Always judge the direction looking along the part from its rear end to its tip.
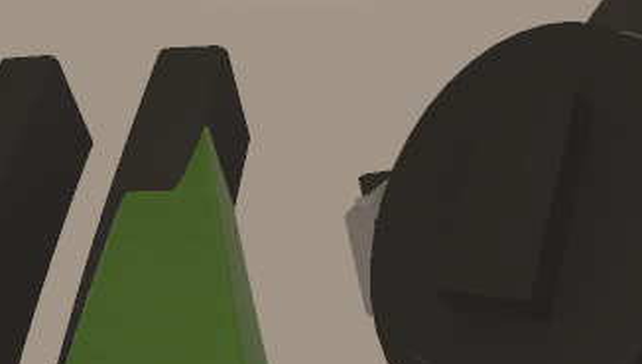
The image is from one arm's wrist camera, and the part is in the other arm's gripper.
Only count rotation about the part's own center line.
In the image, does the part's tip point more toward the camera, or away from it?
toward
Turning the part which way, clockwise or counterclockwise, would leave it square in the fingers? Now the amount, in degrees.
clockwise, 16 degrees
